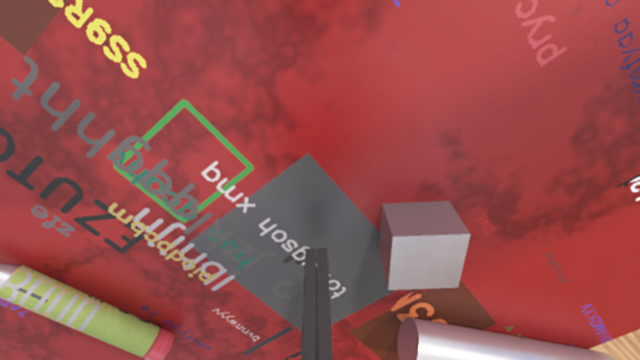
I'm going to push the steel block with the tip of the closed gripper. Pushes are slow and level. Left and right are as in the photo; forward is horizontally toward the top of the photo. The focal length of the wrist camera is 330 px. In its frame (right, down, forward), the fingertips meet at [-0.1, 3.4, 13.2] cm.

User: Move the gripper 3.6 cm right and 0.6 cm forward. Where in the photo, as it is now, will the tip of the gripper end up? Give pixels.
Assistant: [408, 252]

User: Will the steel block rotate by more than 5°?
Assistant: No.

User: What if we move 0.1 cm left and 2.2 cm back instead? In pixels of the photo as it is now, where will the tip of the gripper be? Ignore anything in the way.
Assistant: [314, 302]

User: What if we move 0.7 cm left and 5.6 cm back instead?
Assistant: [302, 352]
